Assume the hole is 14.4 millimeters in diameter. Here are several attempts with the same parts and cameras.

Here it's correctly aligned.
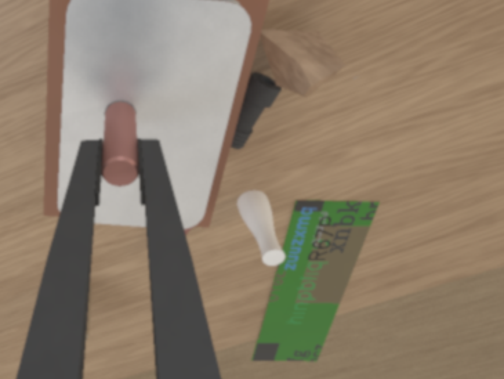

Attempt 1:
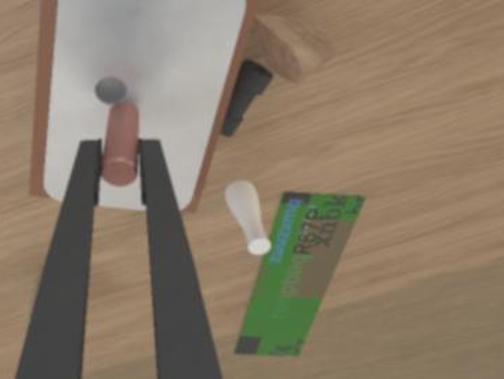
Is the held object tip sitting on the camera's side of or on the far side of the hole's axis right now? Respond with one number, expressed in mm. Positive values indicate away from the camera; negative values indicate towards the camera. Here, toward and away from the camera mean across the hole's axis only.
9.9
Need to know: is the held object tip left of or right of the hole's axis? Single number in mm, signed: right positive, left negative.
6.2
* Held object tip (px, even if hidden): [124, 113]
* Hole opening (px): [110, 91]

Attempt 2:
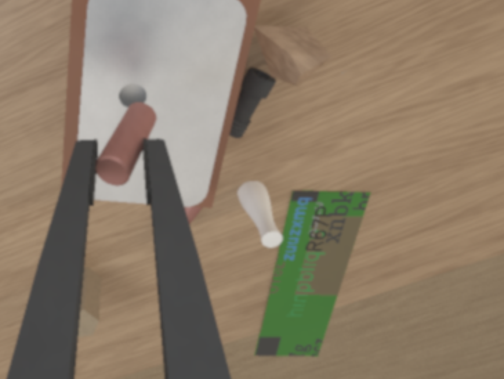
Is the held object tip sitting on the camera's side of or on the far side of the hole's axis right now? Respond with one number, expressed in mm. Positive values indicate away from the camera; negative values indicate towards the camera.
-4.3
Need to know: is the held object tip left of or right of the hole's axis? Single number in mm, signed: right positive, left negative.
3.9
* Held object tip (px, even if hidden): [142, 114]
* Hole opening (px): [132, 96]

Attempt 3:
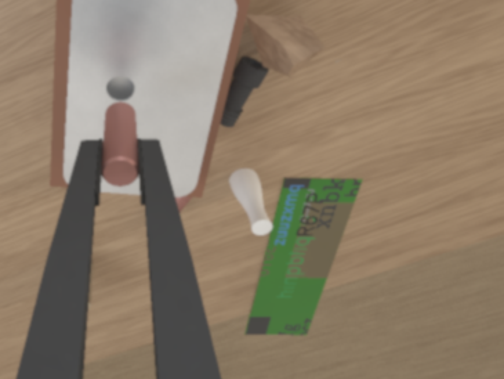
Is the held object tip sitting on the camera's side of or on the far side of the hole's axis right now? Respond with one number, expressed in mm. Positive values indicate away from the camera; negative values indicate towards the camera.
0.0
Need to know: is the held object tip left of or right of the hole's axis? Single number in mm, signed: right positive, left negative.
0.0
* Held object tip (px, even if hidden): [120, 114]
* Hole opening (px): [120, 88]

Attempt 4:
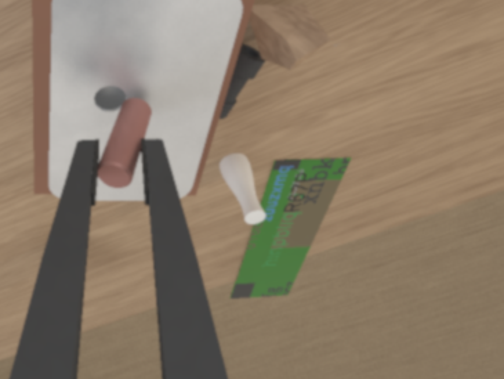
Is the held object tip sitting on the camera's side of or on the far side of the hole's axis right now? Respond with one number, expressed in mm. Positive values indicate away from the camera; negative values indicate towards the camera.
5.0
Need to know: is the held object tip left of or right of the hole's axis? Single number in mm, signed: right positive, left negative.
11.2
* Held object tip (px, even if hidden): [136, 109]
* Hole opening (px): [110, 99]

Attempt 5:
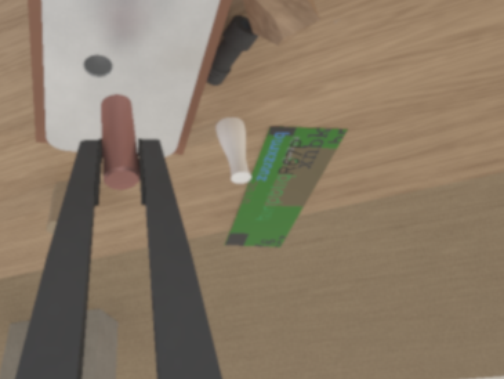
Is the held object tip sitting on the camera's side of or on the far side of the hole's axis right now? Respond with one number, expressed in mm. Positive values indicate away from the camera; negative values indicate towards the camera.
0.4
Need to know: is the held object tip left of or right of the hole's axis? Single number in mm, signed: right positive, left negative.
9.8
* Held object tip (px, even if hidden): [116, 104]
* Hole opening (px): [98, 66]

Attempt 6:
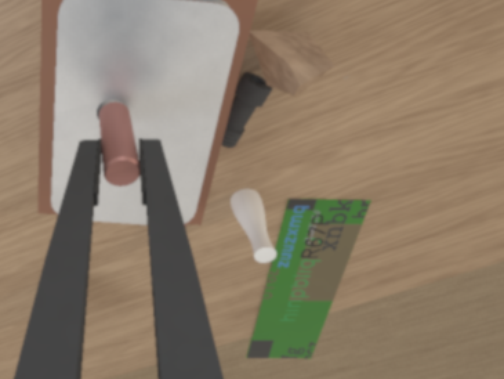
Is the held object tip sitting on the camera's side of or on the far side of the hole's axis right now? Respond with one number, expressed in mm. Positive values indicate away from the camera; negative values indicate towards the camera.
-1.7
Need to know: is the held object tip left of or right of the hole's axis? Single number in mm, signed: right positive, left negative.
1.0
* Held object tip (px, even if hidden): [114, 114]
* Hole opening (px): [112, 113]
